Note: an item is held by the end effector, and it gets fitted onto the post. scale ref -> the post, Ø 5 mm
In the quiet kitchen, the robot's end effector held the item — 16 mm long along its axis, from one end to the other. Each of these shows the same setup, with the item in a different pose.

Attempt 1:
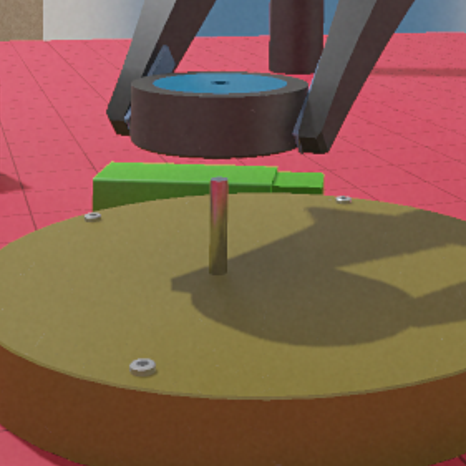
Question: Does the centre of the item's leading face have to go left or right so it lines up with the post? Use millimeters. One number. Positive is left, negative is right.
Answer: 0.0

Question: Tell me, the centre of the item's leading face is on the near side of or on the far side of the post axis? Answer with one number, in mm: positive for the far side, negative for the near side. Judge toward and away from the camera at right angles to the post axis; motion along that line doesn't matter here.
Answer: 0.0
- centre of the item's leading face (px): (219, 140)
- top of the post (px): (219, 179)

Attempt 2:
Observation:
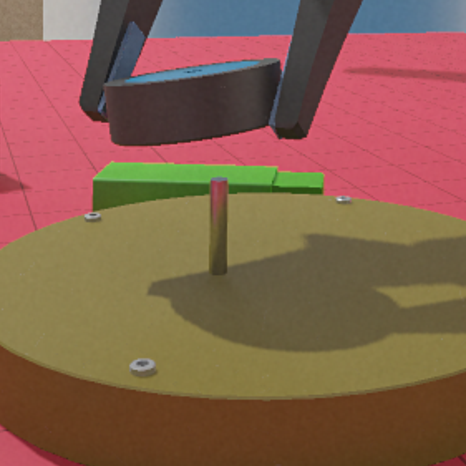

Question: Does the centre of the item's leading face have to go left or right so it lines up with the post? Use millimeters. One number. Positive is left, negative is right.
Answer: -5.3

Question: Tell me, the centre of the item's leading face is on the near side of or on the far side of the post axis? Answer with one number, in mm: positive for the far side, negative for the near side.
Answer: -1.1
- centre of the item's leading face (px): (200, 128)
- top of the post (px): (219, 179)

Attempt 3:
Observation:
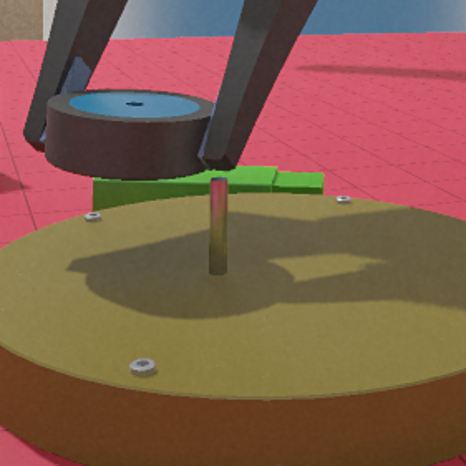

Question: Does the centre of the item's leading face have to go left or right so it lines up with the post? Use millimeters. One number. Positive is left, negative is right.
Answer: -24.4

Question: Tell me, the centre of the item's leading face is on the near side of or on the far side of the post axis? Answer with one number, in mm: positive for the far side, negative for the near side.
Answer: 14.3
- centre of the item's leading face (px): (131, 158)
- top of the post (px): (219, 179)

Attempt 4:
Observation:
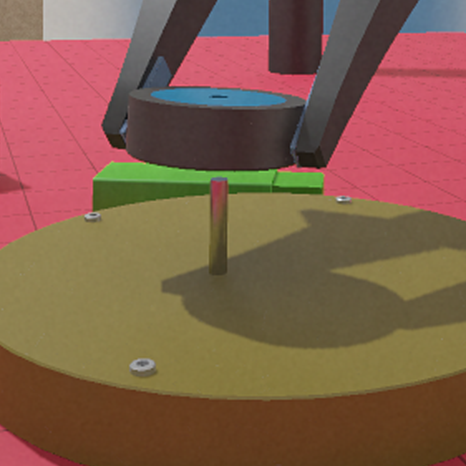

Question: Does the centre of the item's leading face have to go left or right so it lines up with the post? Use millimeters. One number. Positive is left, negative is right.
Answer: -1.1

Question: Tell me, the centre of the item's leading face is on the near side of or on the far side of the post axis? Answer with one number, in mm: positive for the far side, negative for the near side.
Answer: -2.9
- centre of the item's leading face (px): (215, 154)
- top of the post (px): (219, 179)

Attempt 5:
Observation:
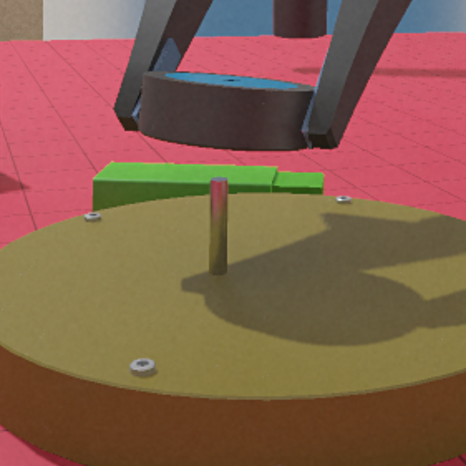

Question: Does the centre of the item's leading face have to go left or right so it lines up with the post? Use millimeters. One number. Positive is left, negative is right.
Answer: 1.8

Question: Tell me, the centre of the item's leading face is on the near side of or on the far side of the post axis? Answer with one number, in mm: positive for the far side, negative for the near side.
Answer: 0.1
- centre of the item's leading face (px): (226, 137)
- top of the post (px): (219, 179)

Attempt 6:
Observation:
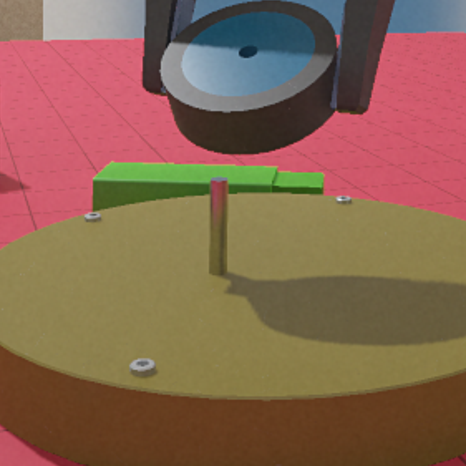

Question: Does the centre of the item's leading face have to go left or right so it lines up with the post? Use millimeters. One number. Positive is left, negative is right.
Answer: 10.7

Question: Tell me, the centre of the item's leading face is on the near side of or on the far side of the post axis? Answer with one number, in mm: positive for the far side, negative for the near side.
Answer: 3.9
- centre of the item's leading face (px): (258, 96)
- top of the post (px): (219, 179)

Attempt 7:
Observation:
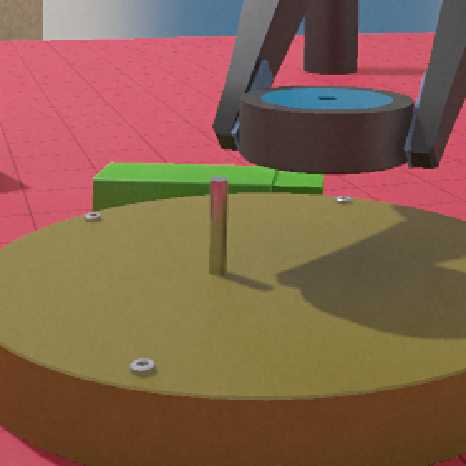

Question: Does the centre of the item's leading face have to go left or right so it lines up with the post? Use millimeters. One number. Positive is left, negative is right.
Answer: 29.6

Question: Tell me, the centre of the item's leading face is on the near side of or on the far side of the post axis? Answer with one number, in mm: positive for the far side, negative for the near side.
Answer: 2.0
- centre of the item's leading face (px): (326, 154)
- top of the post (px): (219, 179)

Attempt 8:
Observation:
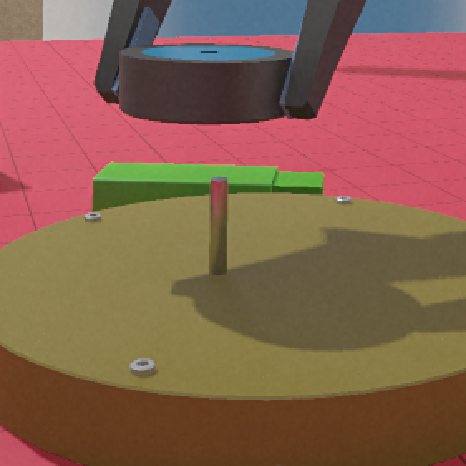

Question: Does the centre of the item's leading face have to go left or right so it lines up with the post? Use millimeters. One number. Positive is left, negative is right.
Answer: -3.3

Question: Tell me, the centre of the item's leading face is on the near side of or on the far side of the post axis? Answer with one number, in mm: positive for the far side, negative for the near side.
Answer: 2.0
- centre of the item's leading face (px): (208, 109)
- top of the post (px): (219, 179)
